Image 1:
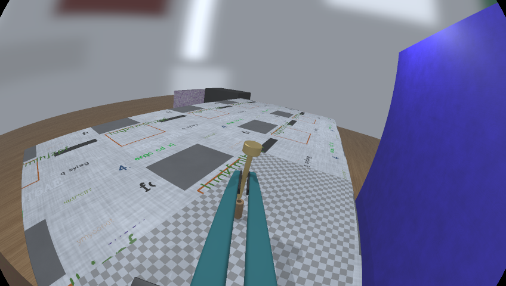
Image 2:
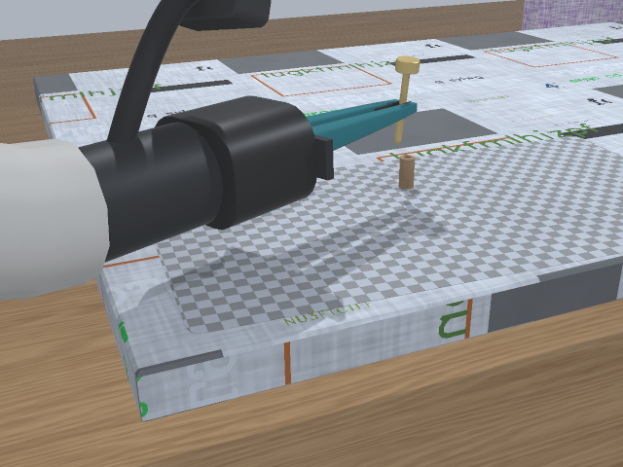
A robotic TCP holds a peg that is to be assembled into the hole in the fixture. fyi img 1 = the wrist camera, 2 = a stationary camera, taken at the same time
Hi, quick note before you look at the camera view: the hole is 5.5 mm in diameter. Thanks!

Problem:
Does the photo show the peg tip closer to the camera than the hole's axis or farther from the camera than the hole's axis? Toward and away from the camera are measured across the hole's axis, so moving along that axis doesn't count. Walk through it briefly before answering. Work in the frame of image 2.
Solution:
Image 2: tip at [397, 144], hole at [407, 157]
Image 1: tip at [238, 198], hole at [239, 201]
Let g be the gap along the axis, d the offset away from image 2's camera, and s the offset to the right in image 2
s ≈ -7.6 mm
In image 2 it looks 8.9 mm out along the axis: 0.95 g + 0.33 d = 8.9
In image 1 it looks -1.2 mm across the axis (right is positive): -0.62 d + 0.79 s = -1.2
Solving: g = 12.1 mm, d = -7.7 mm
Answer: closer
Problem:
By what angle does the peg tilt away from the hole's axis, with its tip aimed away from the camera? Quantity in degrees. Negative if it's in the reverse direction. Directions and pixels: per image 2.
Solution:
4
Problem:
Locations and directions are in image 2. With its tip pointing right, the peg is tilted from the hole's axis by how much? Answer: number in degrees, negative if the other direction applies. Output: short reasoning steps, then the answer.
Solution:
Tip at [397, 144]
50 mm back along its center line: [406, 77]
If it were straight, that would be at [400, 75]
The difference has a component of 6.0 px right
At about 1.45 px/mm, that's 6.0 / 1.45 = 4.1 mm
Its back end leans asin(4.1 / 50) = 5° that way, so its tip points left
Answer: -5
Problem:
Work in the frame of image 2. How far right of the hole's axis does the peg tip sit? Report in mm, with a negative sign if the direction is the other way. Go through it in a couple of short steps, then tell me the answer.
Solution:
Tip at [397, 144], hole at [407, 157]
Gap along the axis ≈ 12.1 mm
Pushed straight in, it lands at [396, 160]
Its miss has a component of 10.4 px left
Scale that way ≈ 1.37 px/mm
Offset = 10.4 / 1.37 = 7.6 mm
Answer: -7.6
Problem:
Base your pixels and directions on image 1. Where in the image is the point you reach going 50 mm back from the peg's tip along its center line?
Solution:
[249, 156]
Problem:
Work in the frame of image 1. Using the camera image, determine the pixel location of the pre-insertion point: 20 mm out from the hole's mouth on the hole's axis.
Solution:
[241, 187]
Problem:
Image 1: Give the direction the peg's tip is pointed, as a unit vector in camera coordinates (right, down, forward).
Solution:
[-0.25, 0.90, 0.35]
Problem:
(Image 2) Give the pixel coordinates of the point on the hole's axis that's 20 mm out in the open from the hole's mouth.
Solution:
[408, 131]
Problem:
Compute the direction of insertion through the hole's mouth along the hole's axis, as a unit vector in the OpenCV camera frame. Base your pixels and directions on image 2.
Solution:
[0.01, 0.91, 0.42]
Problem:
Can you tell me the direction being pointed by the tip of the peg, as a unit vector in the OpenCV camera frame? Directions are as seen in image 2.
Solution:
[-0.06, 0.87, 0.48]
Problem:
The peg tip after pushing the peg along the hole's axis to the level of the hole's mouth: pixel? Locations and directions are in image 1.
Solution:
[237, 207]
